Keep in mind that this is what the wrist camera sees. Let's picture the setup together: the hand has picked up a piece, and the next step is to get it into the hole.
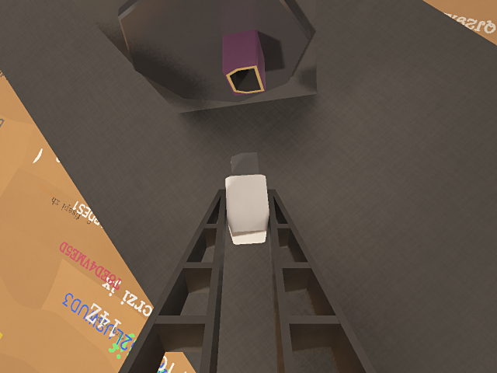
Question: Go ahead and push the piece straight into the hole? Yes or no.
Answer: No. Tilt the piece's rear end 2° left and 12° to the far side, pivoting on its tip. Twist it 13° counterclockwise, as seen from its rear end. Shift the piece 1.1 mm right and 7.7 mm to the near side. Then guide it straight in.

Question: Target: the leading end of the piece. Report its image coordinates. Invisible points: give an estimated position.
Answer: (244, 162)

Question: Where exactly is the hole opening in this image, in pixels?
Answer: (245, 81)

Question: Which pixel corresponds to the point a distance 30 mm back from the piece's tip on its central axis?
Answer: (249, 235)

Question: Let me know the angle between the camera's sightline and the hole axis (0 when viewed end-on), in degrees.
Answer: 56°

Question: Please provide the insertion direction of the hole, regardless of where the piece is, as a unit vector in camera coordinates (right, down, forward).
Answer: [-0.02, -0.97, 0.24]

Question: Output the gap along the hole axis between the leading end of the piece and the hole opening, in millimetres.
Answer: 31.0 mm

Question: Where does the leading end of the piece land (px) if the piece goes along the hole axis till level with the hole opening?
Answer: (242, 92)
